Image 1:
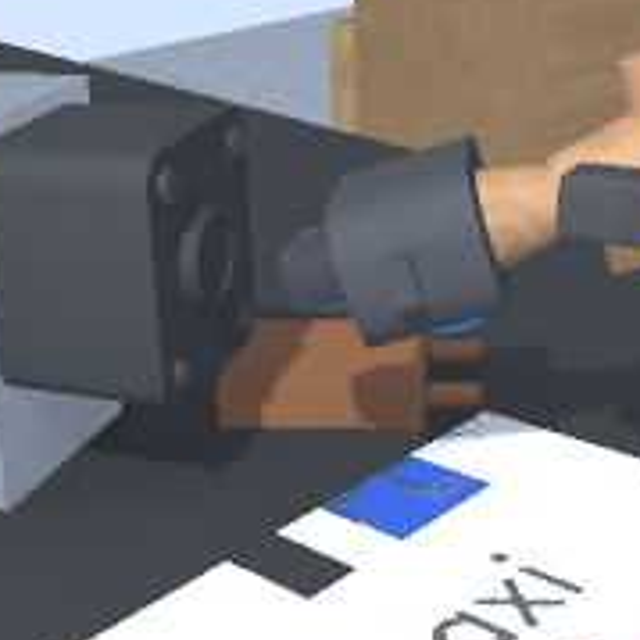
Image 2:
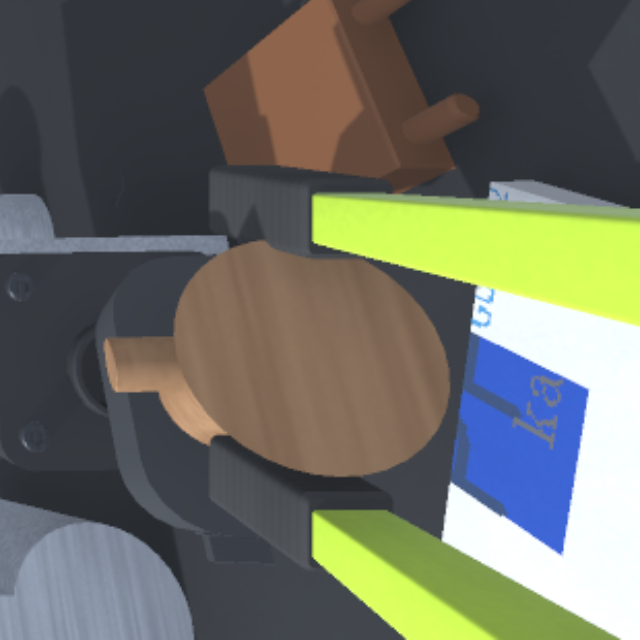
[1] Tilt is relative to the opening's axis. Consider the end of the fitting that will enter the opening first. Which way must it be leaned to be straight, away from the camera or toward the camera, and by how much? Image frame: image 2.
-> Toward the camera, 20°
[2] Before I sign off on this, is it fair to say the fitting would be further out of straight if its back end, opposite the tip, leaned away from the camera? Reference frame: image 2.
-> No
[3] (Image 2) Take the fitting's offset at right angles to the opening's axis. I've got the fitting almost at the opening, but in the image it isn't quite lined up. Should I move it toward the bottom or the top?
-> top
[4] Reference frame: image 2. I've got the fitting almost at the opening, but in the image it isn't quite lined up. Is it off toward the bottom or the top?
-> bottom
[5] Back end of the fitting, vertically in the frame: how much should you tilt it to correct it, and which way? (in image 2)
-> 8°, down
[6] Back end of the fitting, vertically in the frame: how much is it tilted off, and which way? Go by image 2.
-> 8°, up
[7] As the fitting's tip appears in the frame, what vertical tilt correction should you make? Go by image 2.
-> Tip tilted up
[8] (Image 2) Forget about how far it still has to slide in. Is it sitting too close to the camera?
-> No
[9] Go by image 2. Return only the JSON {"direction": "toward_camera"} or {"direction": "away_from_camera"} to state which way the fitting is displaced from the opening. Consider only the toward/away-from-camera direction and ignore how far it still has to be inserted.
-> {"direction": "away_from_camera"}
